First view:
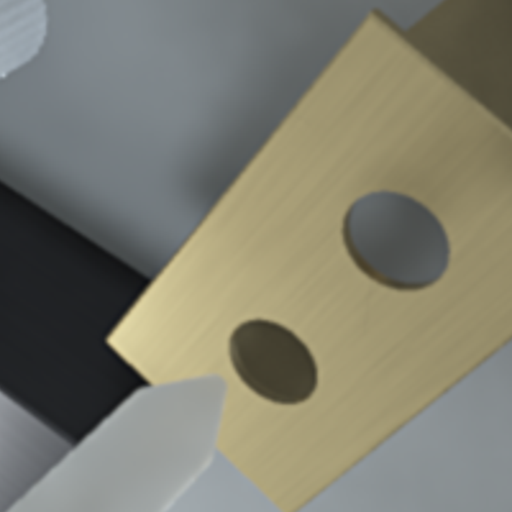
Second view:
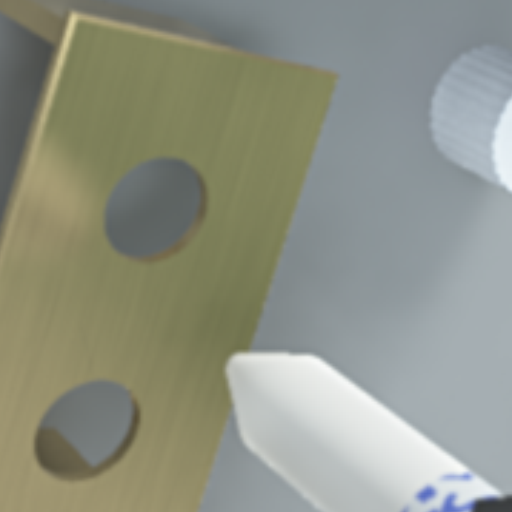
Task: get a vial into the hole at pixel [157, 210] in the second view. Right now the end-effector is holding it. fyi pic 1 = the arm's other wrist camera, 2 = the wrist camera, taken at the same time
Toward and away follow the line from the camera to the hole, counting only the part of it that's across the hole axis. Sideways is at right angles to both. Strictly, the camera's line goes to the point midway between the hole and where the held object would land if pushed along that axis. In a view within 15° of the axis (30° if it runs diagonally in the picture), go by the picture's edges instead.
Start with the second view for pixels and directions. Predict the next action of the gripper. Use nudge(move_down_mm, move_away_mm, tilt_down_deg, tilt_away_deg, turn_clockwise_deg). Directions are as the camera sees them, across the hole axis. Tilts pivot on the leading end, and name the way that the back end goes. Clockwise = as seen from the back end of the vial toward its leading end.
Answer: nudge(-7.7, -6.9, 0, 0, 0)
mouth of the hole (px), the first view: (272, 362)
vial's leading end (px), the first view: (216, 383)
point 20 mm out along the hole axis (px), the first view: (187, 448)
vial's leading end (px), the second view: (238, 365)
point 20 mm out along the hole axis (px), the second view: (250, 277)
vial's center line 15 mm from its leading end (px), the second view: (317, 429)
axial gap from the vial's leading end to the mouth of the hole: 19 mm
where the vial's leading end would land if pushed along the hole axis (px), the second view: (152, 296)
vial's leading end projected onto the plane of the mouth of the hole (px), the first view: (297, 303)
